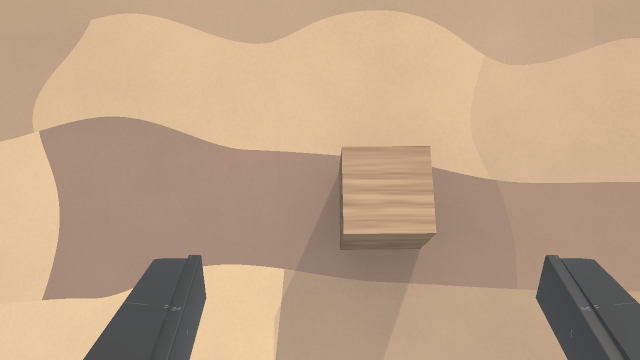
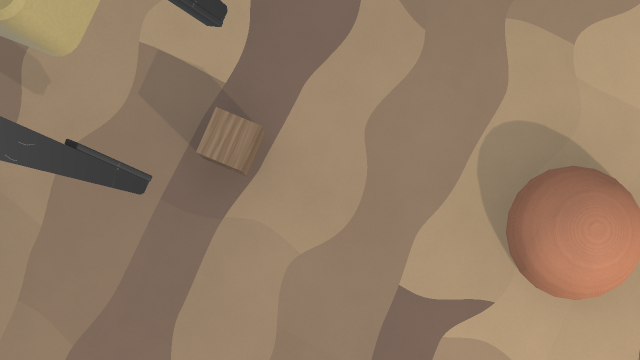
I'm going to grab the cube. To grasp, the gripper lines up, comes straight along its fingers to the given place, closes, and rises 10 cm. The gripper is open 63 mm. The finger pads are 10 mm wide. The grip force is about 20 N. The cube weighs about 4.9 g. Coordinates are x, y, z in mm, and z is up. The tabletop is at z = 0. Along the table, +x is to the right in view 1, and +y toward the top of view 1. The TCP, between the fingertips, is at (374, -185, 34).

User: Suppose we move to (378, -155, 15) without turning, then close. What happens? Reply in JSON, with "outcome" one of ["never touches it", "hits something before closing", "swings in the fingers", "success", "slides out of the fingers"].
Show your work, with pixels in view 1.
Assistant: Open fingertips: (246, 156) and (513, 156)
Their height above the table: 15 mm
Way in: clear.
The fingers overlap it by 13 mm from their tips.
Width at the pads: 19 mm
Once gripped, the pads press on it head-on.
Weight: about 4.9 g
Center of mass: (382, 200)
The pads can hold that.
Answer: {"outcome": "success"}

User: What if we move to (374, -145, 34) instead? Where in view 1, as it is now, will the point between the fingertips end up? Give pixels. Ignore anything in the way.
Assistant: (366, 82)

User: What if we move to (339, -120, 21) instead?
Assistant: (217, 15)

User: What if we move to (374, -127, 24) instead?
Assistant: (361, 29)

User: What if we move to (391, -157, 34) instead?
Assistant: (453, 138)
